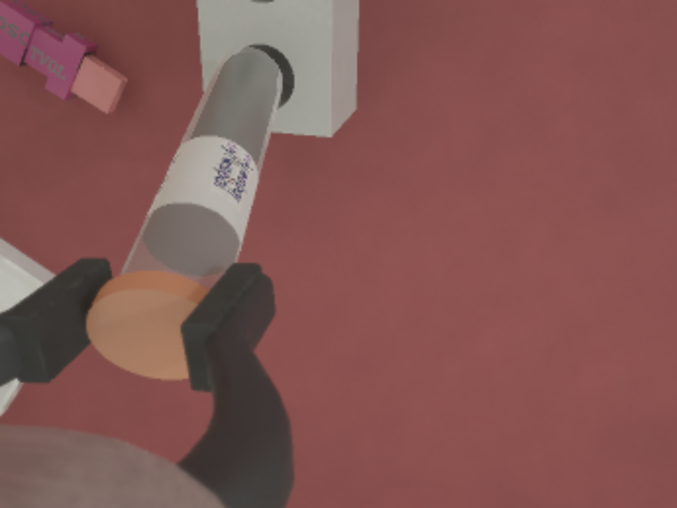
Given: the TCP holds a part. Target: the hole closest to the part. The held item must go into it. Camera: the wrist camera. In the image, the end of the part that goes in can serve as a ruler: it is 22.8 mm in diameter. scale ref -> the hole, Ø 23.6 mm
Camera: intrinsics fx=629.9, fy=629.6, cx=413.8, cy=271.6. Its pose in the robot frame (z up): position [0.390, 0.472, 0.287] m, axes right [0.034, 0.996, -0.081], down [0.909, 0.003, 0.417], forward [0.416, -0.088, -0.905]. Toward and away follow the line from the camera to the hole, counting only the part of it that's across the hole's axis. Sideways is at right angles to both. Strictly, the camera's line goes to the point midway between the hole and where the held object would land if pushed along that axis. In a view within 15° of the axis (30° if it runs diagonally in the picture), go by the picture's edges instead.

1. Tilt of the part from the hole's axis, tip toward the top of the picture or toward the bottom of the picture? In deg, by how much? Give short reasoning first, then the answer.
Tip at (250, 77)
50 mm back along its center line: (223, 152)
If it were straight, that would be at (193, 102)
The difference has a component of 58.8 px toward the bottom of the picture
At about 3.73 px/mm, that's 58.8 / 3.73 = 15.8 mm
Its back end leans asin(15.8 / 50) = 18° that way, so its tip points toward the top of the picture
So: up, 18°
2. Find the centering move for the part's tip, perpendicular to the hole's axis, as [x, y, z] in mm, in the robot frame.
[1.4, 1.6, 0.0]
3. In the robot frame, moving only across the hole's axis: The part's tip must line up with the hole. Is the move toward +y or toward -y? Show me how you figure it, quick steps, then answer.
Move toward the bottom of the picture ≈ 1.9 mm, along [0.94, 0.35, 0.00]
Move further from the camera ≈ -1.0 mm, along [0.35, -0.94, 0.00]
y: 1.9 × 0.35 + -1.0 × -0.94 = 1.6 mm
So: +y
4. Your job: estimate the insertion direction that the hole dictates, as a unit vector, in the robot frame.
[0.00, 0.00, -1.00]
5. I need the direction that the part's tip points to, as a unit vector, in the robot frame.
[-0.30, -0.11, -0.95]
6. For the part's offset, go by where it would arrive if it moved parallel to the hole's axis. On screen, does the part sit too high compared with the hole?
Yes
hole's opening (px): (262, 78)
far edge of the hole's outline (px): (234, 90)
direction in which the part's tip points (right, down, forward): [-0.04, -0.67, 0.74]
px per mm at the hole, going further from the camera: 2.6
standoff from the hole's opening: 8.2 mm
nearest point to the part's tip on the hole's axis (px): (255, 81)
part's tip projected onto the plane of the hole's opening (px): (257, 74)
